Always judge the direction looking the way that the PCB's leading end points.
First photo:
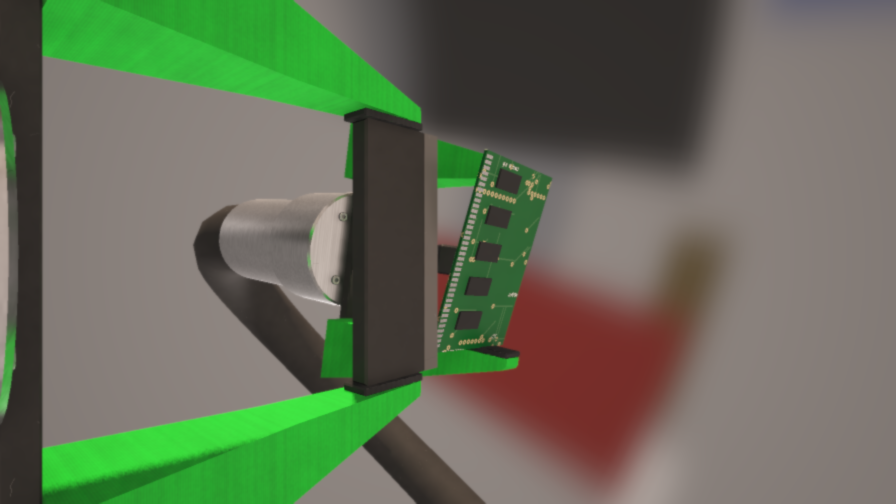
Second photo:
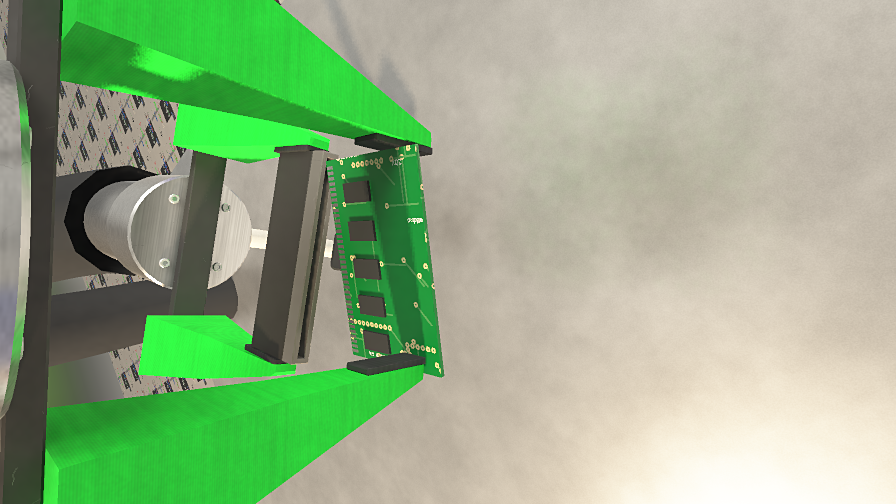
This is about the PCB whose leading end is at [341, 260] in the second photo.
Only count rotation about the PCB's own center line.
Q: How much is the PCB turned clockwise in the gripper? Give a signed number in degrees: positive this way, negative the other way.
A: -12

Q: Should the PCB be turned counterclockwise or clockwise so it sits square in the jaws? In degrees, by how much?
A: 12° clockwise
